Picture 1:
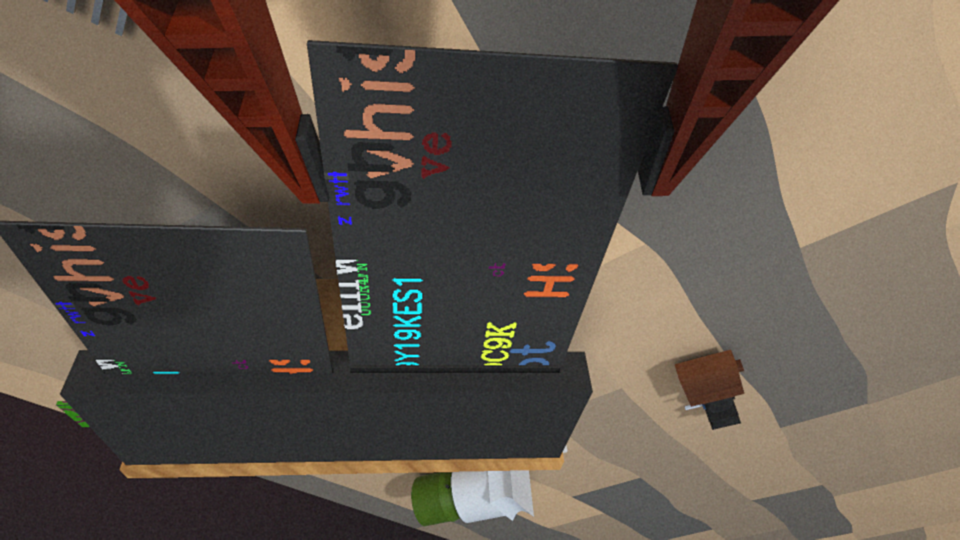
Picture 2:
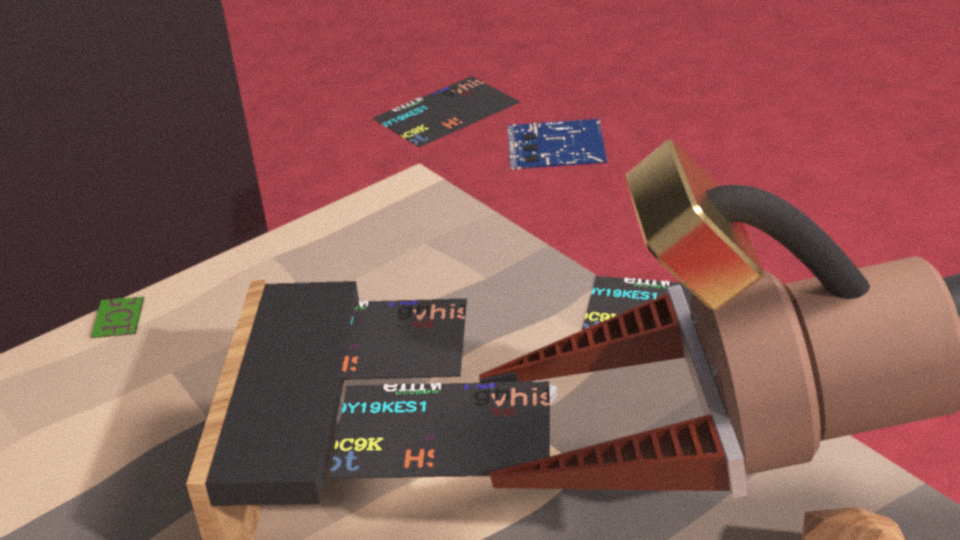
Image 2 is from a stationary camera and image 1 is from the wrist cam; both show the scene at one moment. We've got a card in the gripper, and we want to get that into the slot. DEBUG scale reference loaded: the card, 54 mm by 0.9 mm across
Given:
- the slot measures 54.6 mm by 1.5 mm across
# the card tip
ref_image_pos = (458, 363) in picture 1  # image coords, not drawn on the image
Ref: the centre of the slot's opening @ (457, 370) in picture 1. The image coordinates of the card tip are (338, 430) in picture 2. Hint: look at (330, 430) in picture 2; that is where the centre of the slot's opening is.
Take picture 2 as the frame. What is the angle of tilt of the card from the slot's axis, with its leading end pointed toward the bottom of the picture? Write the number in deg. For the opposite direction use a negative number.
0
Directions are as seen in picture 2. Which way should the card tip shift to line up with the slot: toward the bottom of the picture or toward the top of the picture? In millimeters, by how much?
0 mm
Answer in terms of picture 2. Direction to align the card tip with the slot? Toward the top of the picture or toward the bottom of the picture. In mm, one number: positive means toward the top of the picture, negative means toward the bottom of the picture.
0
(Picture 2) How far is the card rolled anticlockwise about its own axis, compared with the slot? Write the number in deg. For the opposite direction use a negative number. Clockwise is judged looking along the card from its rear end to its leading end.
0
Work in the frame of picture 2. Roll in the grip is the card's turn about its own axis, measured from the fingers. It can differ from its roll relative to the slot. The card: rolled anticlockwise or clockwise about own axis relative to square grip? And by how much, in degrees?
3° anticlockwise
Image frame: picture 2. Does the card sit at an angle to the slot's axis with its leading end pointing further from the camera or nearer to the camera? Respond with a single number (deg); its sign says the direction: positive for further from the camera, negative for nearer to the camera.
0
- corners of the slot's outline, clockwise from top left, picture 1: (353, 368), (556, 368), (557, 372), (353, 373)
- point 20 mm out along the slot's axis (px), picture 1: (462, 326)
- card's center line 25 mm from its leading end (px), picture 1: (465, 305)
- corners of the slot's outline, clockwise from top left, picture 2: (338, 386), (339, 388), (321, 478), (320, 475)
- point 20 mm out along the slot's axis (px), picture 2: (378, 429)
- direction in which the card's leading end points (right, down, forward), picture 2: [-1.00, 0.03, 0.07]
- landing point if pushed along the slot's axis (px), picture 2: (330, 430)
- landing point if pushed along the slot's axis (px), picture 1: (457, 370)
